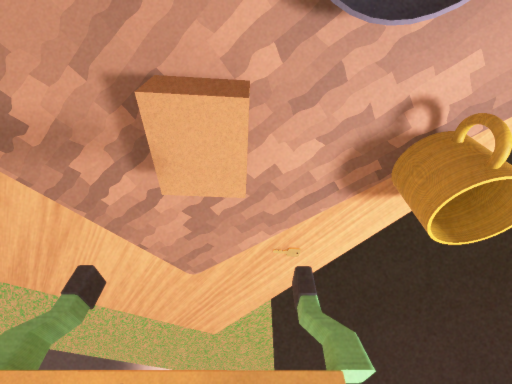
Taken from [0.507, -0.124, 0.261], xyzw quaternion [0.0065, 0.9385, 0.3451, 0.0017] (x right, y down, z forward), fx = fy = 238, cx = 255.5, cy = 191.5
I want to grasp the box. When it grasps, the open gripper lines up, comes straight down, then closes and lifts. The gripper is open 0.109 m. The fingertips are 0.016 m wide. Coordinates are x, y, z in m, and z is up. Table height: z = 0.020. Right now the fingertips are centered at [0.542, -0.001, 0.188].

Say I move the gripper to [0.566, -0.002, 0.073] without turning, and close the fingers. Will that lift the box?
No.

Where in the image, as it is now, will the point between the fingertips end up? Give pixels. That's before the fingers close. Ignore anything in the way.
[195, 161]

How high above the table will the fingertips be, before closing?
0.053 m

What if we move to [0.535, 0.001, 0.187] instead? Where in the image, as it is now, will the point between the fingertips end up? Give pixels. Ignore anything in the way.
[211, 274]

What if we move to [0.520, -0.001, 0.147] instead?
[240, 220]

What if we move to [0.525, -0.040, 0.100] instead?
[233, 138]

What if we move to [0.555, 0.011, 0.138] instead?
[195, 223]
